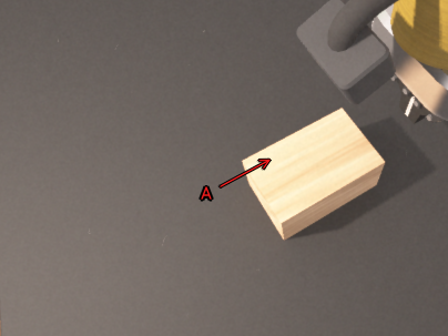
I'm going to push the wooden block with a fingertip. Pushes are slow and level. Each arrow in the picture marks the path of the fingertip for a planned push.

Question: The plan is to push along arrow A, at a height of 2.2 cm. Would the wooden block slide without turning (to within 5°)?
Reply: No
